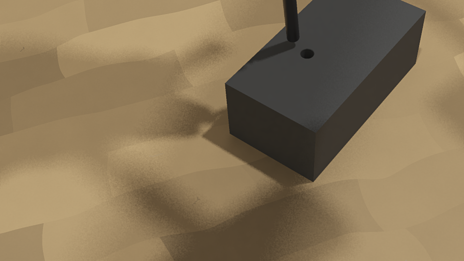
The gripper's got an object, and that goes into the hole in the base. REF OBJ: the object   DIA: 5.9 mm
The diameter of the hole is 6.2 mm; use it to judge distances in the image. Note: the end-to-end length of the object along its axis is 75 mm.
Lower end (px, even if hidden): x=293, y=37
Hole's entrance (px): x=307, y=53
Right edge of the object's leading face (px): x=298, y=37
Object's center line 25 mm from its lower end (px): x=289, y=3
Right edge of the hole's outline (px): x=314, y=53
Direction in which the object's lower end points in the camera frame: [0.13, 0.47, 0.87]
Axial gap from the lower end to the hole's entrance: 0.4 cm
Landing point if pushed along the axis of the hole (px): x=293, y=44
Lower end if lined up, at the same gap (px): x=307, y=46

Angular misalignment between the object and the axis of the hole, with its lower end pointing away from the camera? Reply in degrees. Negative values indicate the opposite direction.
+11.0

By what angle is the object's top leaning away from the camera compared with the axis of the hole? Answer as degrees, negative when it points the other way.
-11.0

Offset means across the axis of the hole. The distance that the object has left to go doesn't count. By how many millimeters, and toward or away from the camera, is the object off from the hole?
6 mm away from the camera.

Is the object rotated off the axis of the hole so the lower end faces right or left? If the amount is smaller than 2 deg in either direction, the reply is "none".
Right
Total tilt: 11.6 deg
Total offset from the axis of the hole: 0.9 cm
